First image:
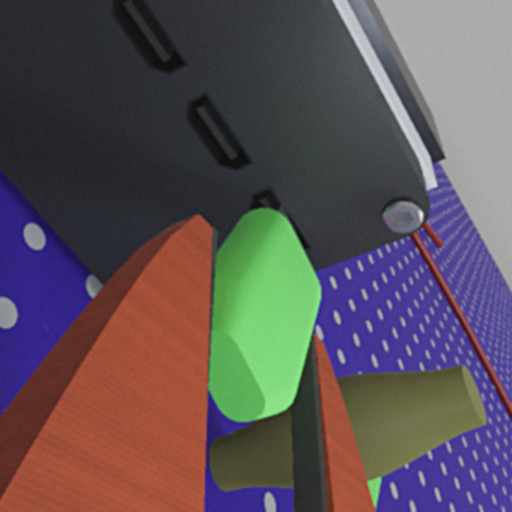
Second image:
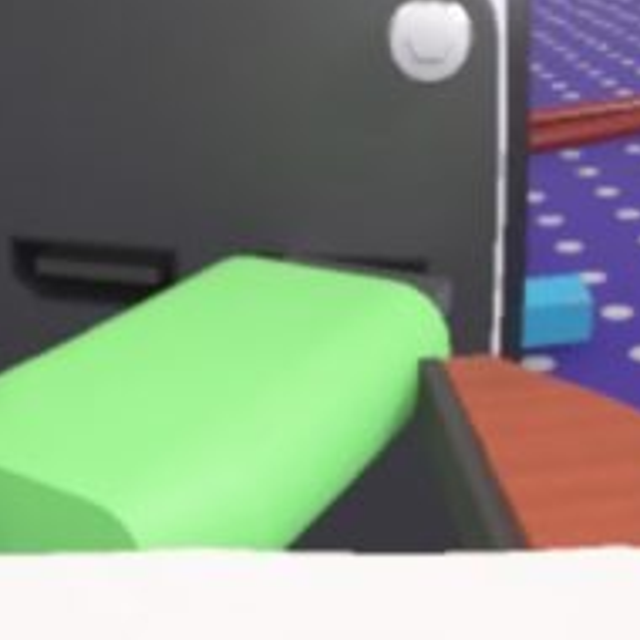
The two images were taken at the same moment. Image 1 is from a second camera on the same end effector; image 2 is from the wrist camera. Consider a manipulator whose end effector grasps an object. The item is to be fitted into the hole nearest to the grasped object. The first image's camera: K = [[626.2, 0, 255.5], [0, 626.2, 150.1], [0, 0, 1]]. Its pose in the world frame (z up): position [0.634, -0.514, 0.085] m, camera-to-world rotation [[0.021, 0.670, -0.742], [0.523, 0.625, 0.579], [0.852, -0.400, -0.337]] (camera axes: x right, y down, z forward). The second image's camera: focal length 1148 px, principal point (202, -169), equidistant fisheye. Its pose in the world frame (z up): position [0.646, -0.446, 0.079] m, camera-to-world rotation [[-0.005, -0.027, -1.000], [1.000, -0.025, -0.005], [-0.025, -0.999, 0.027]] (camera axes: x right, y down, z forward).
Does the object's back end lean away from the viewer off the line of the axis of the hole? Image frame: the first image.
No
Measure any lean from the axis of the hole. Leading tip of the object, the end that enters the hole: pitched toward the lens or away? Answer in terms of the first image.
Away
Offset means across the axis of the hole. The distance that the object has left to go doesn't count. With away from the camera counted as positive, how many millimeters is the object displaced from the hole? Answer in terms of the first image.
2.1 mm
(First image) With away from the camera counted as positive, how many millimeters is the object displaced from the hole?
2.1 mm
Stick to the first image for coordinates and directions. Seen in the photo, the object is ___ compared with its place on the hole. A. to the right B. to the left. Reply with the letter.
A
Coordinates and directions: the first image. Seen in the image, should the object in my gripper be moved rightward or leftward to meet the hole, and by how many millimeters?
Leftward, 2.3 mm
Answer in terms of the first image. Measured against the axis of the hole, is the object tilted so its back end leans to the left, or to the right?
Left
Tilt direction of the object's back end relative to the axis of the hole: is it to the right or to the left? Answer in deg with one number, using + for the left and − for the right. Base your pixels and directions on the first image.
8
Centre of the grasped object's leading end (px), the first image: (288, 241)
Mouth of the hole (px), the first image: (277, 223)
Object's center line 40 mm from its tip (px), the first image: (232, 365)
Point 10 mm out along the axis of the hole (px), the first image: (272, 258)
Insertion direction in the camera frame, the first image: [0.11, -0.50, 0.86]
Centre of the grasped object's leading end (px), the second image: (368, 291)
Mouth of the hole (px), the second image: (334, 289)
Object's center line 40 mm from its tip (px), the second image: (62, 512)
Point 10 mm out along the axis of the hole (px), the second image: (315, 337)
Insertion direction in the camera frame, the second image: [0.25, 0.02, 0.97]
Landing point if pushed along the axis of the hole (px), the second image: (371, 282)
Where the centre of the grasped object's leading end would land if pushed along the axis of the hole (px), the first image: (288, 234)
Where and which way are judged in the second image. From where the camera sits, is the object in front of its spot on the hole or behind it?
in front
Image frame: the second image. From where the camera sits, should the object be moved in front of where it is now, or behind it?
behind
